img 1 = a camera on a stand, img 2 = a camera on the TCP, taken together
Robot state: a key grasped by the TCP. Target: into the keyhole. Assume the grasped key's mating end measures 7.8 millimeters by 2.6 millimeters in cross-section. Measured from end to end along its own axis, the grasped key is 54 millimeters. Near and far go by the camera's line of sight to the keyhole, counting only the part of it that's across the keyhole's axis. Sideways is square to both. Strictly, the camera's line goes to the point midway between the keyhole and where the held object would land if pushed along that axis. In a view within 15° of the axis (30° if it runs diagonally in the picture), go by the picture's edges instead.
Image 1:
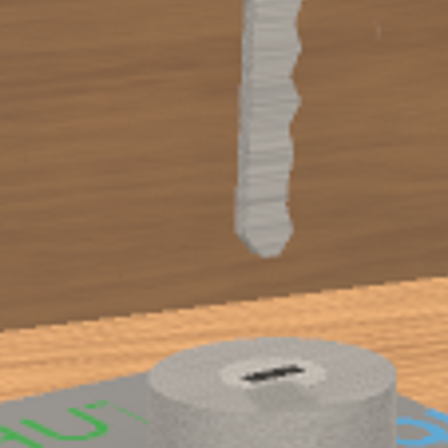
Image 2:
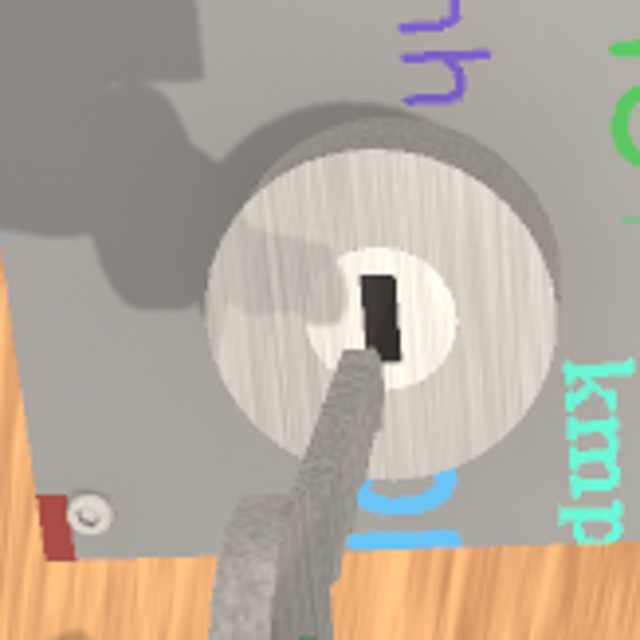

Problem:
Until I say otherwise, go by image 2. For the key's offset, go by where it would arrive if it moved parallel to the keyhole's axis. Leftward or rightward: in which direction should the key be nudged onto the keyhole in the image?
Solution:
Leftward
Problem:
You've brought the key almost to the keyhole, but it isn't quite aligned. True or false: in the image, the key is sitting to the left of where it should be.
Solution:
False
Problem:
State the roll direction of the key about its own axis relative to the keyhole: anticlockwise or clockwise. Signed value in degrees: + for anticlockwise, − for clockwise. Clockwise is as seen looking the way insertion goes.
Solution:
0
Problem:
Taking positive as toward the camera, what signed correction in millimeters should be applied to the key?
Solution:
-1 mm
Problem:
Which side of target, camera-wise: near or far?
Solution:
Near.
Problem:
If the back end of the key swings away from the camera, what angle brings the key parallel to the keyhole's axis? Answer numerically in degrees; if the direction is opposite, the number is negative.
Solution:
-2
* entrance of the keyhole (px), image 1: [272, 374]
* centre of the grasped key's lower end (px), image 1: [265, 254]
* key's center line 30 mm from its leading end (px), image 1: [274, 26]
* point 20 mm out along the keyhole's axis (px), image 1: [273, 225]
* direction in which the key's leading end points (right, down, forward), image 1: [-0.06, 0.99, 0.15]
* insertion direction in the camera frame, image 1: [-0.03, 0.98, 0.18]
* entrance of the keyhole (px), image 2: [381, 319]
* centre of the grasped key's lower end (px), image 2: [368, 377]
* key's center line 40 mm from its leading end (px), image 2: [286, 632]
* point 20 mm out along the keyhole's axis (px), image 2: [350, 402]
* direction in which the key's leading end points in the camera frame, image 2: [0.01, -0.34, 0.94]
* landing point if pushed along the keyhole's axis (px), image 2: [391, 313]
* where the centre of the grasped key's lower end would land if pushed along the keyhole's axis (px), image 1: [265, 373]
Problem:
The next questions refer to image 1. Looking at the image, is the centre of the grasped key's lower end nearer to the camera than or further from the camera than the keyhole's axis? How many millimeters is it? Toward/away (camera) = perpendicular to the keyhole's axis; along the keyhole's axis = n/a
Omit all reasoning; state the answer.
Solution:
further, 1 mm
